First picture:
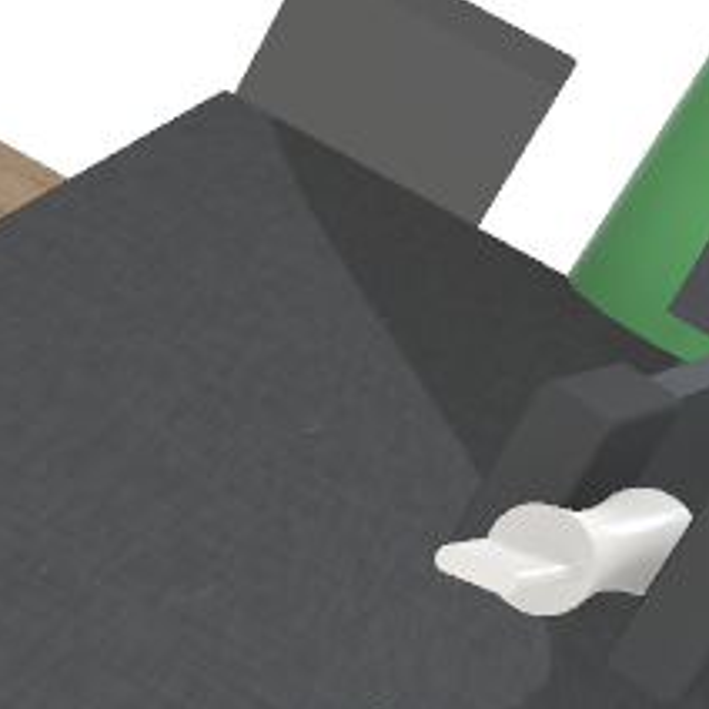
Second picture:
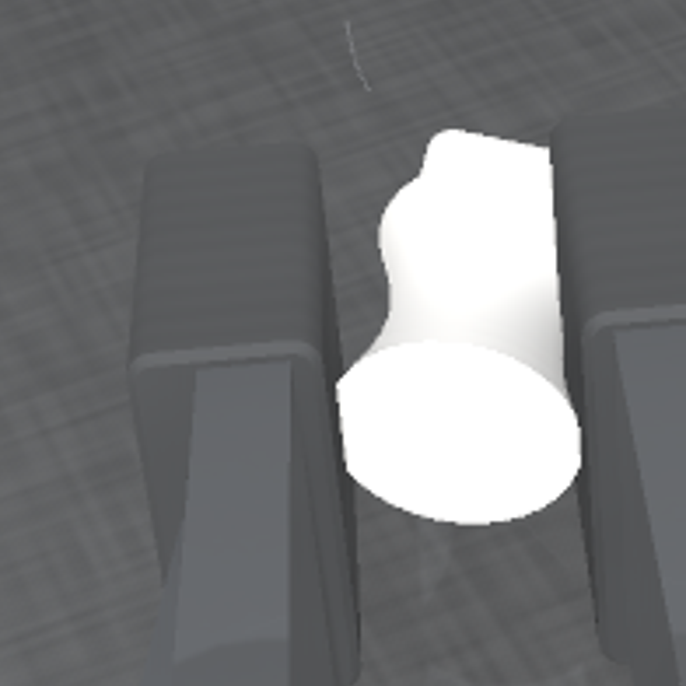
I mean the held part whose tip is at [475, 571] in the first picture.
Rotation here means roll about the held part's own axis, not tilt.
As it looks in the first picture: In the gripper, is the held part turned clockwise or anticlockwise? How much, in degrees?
14° anticlockwise
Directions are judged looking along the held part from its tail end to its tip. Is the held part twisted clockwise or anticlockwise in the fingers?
Clockwise
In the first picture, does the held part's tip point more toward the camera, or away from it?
Toward
